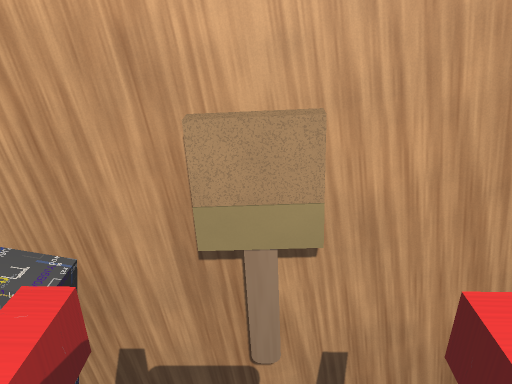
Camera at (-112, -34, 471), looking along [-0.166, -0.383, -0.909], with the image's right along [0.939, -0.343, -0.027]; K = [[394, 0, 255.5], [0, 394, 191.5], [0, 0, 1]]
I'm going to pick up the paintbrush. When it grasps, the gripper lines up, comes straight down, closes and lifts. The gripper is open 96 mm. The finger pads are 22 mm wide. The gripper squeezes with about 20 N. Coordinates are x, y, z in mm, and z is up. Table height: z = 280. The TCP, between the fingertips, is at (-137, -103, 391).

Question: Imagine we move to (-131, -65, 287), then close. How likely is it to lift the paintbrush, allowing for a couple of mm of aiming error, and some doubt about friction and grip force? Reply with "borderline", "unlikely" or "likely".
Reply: borderline
